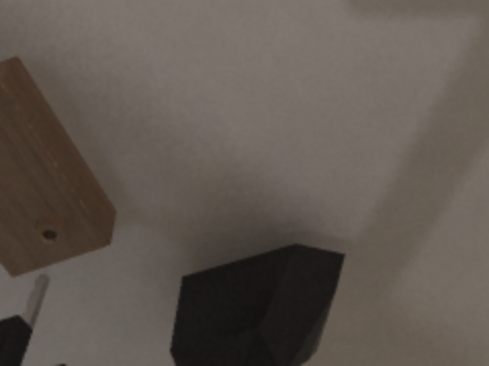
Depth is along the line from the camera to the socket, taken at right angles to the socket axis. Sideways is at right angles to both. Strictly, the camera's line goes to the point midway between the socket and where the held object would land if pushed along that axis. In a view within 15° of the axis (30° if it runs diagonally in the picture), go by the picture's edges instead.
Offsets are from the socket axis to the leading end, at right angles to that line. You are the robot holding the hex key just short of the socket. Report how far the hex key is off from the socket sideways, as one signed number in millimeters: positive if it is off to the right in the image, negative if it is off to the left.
+1.7 mm
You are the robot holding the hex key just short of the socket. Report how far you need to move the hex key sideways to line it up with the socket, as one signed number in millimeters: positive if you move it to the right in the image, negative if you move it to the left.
-1.7 mm
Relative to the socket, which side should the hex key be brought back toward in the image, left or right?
Left
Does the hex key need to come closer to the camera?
Yes.
